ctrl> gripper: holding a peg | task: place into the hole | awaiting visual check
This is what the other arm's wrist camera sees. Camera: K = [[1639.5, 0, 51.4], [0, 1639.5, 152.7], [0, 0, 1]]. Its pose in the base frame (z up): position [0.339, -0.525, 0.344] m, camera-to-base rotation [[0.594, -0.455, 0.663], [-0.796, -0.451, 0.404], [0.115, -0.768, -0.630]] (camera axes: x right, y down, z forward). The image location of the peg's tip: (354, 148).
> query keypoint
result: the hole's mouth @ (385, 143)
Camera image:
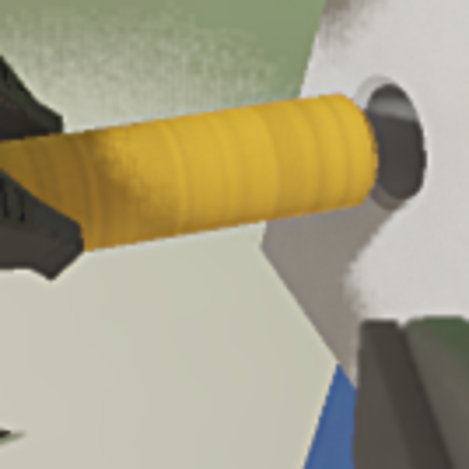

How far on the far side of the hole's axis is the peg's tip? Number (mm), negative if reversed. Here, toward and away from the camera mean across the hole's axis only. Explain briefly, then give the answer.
Tip at (354, 148), hole at (385, 143)
Gap along the axis ≈ 6.9 mm
Pushed straight in, it lands at (386, 142)
Its miss has a component of 0.5 px nearer to the camera
Scale that way ≈ 2.85 px/mm
Offset = 0.5 / 2.85 = 0.2 mm
=> -0.2

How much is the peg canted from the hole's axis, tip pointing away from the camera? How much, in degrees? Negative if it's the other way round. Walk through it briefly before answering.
Tip at (354, 148)
50 mm back along its center line: (104, 188)
If it were straight, that would be at (114, 190)
The difference has a component of 9.8 px further from the camera
At about 2.13 px/mm, that's 9.8 / 2.13 = 4.6 mm
Its back end leans asin(4.6 / 50) = 5° that way, so its tip points nearer to the camera
=> -5

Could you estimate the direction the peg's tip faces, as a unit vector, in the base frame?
[0.81, -0.59, 0.05]

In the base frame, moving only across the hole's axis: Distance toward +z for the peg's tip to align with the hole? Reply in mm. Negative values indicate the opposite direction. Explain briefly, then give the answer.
Move toward the bottom of the picture ≈ 0.2 mm, along [-0.36, -0.59, -0.72]
Move further from the camera ≈ 0.2 mm, along [0.38, 0.61, -0.70]
z: 0.2 × -0.72 + 0.2 × -0.7 = -0.3 mm
=> -0.3

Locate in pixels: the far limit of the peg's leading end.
(334, 151)

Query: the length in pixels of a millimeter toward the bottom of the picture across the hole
5.3

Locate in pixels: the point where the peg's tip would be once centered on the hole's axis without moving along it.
(354, 149)
